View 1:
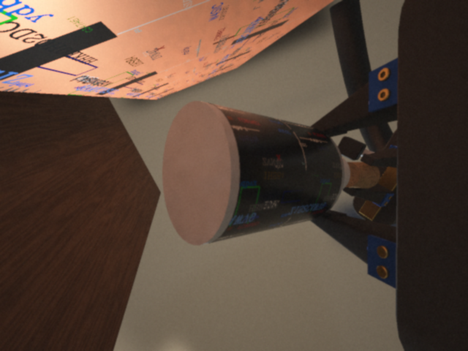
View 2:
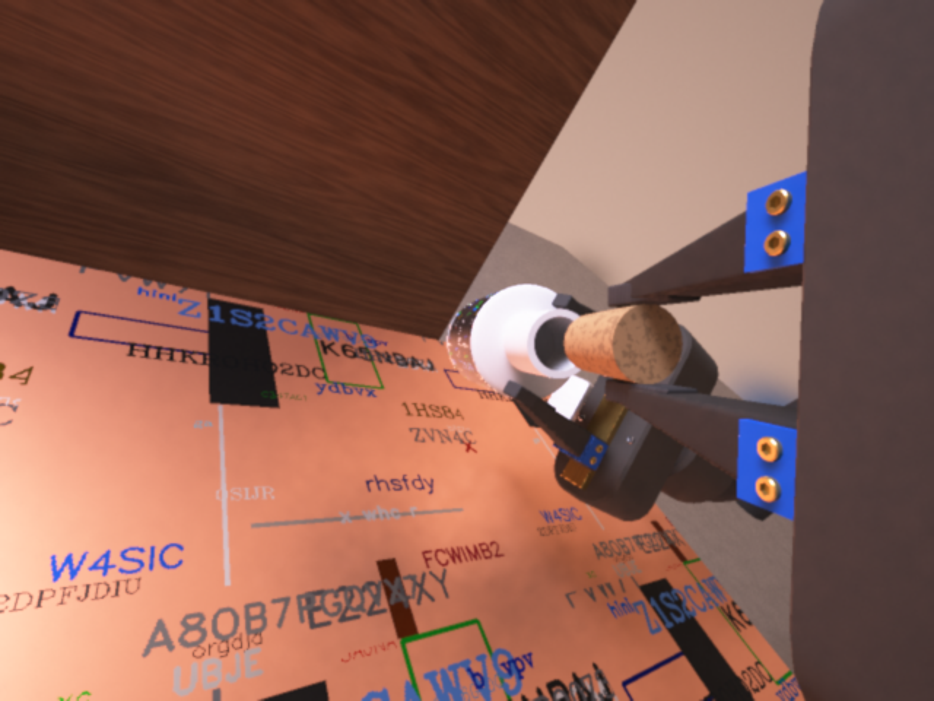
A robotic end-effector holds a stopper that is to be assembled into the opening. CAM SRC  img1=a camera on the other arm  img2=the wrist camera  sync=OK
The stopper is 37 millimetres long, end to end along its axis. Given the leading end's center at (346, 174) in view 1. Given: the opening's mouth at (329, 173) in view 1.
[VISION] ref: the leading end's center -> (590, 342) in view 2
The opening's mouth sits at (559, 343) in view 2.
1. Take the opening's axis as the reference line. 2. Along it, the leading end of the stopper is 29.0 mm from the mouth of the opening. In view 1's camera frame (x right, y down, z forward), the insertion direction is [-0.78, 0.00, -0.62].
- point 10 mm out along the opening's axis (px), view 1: (336, 173)
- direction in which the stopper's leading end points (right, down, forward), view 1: [-0.81, -0.01, -0.59]
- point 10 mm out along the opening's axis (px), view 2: (569, 344)
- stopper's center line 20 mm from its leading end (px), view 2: (618, 343)
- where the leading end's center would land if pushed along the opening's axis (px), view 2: (560, 342)
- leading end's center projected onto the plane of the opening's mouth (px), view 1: (329, 174)
